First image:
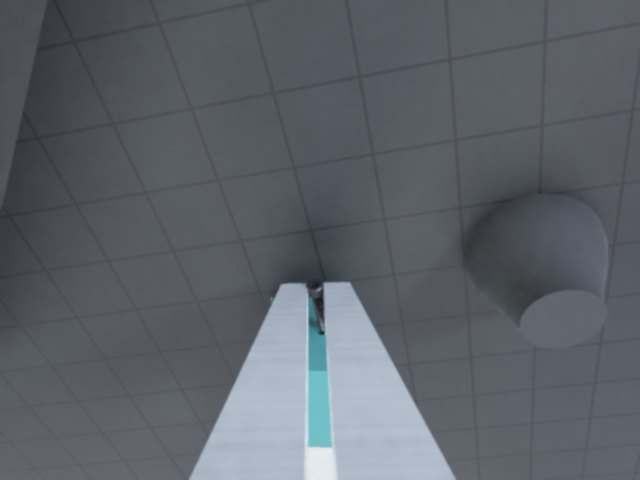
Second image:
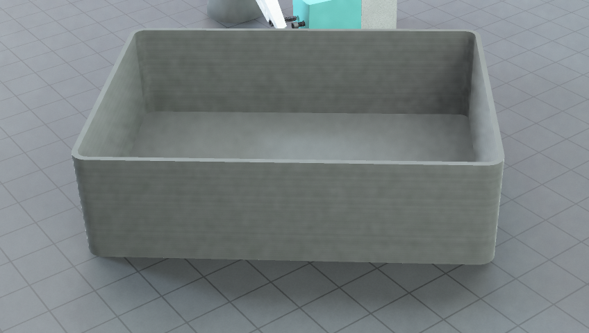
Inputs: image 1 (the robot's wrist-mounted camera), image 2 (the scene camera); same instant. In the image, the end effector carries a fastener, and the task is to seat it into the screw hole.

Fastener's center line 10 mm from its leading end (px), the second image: (281, 20)
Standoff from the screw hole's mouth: 1.4 mm
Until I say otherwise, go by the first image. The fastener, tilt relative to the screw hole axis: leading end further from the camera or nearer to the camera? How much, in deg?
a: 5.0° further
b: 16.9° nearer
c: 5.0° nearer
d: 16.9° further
a
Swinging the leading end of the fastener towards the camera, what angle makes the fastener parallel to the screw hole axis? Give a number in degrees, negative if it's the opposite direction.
5.0
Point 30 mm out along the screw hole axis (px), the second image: (253, 28)
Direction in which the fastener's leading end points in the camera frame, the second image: [0.85, -0.23, 0.48]
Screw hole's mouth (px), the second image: (298, 18)
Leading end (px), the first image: (324, 327)
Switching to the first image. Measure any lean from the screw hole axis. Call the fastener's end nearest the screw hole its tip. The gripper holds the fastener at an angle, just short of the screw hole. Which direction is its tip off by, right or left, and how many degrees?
Right, 7.4 degrees
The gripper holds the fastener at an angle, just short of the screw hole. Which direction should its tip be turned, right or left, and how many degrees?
Left, 7.4 degrees
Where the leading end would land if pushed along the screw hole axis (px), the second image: (297, 17)
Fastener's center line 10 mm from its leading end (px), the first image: (319, 304)
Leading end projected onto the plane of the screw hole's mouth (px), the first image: (324, 330)
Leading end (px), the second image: (295, 18)
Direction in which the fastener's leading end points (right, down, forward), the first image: [0.14, 0.73, 0.67]
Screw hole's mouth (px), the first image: (322, 329)
